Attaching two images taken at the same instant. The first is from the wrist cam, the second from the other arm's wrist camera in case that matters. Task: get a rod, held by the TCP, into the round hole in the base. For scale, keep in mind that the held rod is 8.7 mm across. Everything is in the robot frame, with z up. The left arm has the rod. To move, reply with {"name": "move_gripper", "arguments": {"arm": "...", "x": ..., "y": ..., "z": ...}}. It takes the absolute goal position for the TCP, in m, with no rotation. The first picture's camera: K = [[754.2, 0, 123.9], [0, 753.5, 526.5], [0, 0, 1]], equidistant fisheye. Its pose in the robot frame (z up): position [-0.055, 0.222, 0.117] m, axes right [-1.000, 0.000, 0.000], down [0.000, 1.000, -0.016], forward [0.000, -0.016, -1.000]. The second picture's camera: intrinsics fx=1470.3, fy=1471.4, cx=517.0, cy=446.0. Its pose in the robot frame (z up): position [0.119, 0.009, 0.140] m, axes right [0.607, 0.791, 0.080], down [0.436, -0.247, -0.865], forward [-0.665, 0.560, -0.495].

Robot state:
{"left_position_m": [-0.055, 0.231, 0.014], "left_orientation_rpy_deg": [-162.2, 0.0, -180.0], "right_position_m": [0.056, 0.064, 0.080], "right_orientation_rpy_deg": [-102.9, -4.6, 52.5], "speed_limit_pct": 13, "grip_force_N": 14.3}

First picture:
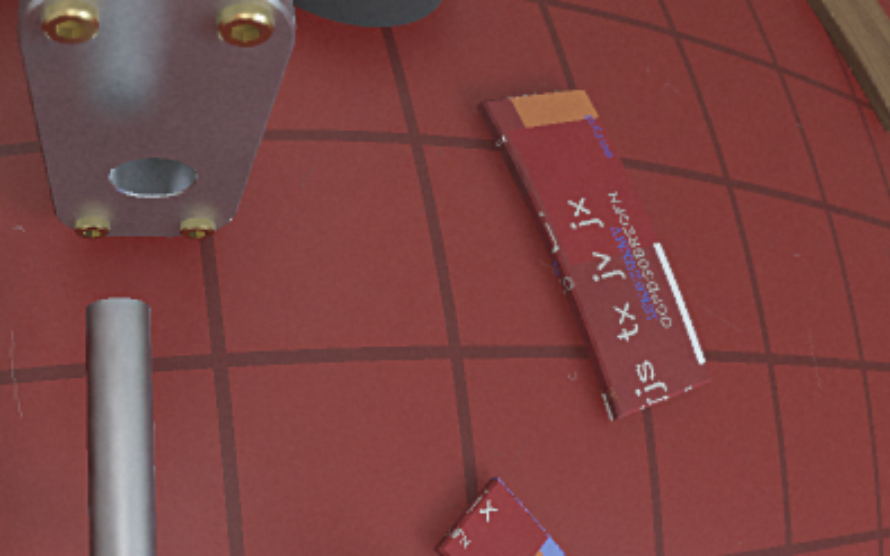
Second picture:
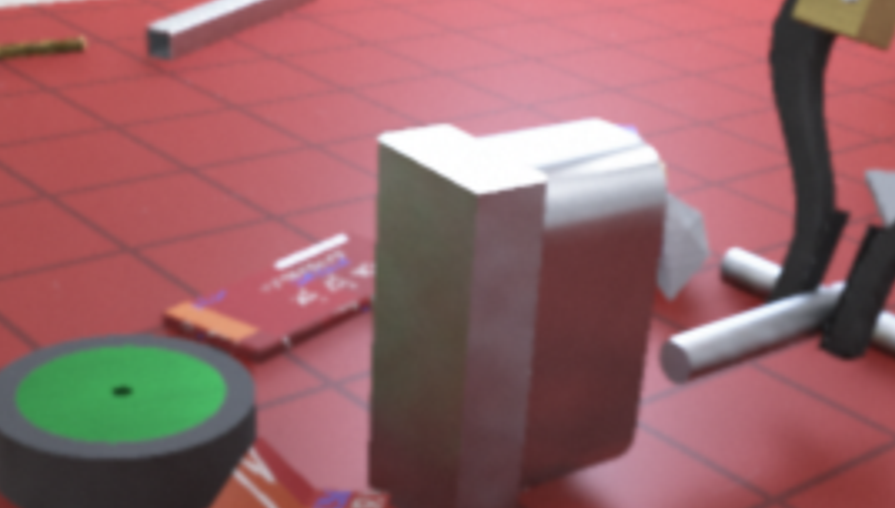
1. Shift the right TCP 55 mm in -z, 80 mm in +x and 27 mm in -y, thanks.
{"name": "move_gripper", "arguments": {"arm": "right", "x": 0.136, "y": 0.037, "z": 0.025}}

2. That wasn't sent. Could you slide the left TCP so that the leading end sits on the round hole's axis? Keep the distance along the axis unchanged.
{"name": "move_gripper", "arguments": {"arm": "left", "x": -0.060, "y": 0.231, "z": 0.020}}
